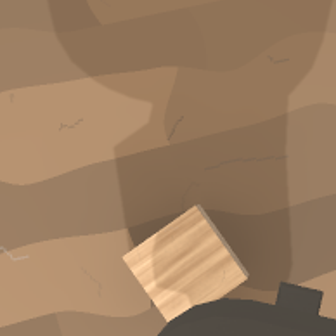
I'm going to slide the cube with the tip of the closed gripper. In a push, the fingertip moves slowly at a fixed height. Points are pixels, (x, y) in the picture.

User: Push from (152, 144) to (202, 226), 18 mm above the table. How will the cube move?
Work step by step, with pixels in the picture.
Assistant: In the picture, it goes mostly down.
The center of mass is at (187, 265).
The push's line passes right of the center of mass.
Pushing down, right of the center of mass, turns it clockwise.
Answer: It slides, and turns clockwise by about 40° (seen from above).
